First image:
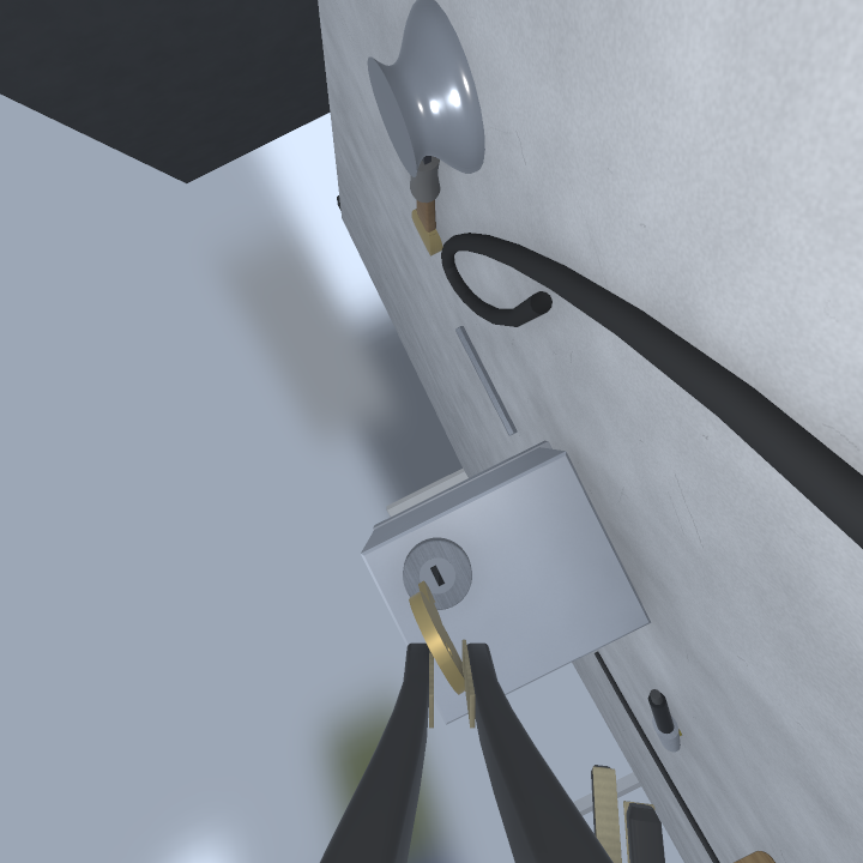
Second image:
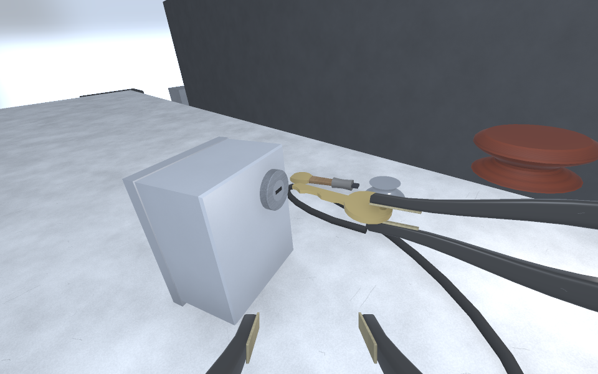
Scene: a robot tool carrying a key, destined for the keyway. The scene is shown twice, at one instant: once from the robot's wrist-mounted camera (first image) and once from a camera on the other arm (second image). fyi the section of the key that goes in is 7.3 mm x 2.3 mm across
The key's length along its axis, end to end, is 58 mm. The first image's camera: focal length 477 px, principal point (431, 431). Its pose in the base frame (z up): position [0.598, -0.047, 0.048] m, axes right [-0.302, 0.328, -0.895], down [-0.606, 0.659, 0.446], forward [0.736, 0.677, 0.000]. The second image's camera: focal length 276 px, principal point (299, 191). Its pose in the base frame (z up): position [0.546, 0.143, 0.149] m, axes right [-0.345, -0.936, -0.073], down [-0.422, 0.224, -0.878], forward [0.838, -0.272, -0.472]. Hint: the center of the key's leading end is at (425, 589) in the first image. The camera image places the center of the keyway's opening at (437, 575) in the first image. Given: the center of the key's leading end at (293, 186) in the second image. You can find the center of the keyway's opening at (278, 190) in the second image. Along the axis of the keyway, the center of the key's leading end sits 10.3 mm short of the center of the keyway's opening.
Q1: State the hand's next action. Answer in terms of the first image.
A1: Tilt the key's rear end 5.0° left and 2.6° farther from the camera, pivoting on its tip. Turn it 3.1° clockwise, as seen from its rear end. Shift the key 4.2 mm right and 1.5 mm closer to the camera. Then push it straight in.

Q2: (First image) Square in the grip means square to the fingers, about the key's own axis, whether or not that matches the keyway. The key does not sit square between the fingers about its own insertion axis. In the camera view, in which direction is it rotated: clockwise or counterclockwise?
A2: Counterclockwise
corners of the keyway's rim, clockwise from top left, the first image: (429, 568), (436, 565), (445, 583), (438, 586)
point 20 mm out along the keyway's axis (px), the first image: (438, 594)
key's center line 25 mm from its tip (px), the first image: (432, 613)
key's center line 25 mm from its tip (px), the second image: (331, 196)
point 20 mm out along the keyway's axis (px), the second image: (307, 195)
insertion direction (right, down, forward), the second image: [-0.89, -0.16, 0.43]
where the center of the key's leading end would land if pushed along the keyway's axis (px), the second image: (278, 183)
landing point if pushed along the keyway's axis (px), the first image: (426, 579)
